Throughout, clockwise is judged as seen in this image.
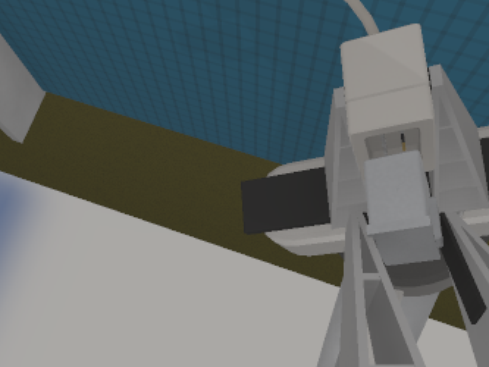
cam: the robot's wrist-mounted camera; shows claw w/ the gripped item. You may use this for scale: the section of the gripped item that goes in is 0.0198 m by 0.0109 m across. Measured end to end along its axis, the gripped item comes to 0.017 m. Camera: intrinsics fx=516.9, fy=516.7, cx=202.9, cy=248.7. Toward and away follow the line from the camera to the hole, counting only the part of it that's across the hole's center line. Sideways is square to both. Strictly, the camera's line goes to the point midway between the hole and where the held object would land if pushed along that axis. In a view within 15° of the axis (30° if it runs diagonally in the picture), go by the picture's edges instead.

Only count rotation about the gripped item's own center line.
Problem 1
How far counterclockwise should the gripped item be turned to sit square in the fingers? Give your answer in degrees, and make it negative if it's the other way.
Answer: -28.2
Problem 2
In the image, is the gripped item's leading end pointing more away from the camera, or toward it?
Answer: away
